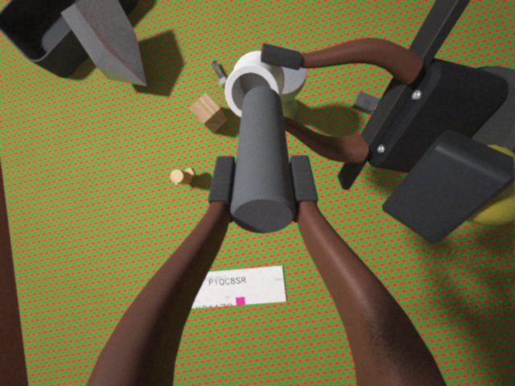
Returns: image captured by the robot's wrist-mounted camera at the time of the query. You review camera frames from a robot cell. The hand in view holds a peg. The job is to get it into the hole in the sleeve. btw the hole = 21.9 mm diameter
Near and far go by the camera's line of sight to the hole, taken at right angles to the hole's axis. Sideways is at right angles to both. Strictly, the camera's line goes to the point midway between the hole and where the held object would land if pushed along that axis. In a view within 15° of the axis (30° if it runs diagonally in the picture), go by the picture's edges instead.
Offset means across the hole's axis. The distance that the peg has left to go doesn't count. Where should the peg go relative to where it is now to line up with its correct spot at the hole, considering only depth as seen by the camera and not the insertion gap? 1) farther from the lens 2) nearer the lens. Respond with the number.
2
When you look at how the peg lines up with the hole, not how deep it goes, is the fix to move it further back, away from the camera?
No
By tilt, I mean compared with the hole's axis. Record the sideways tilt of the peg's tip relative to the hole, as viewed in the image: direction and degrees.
Left, 10°
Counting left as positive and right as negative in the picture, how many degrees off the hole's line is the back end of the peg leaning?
-10°
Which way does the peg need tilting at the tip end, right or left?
Right
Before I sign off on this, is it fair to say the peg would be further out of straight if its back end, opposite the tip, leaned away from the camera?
Yes
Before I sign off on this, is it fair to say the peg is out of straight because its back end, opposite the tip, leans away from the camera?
Yes
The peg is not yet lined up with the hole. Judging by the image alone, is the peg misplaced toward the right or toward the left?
Toward the right
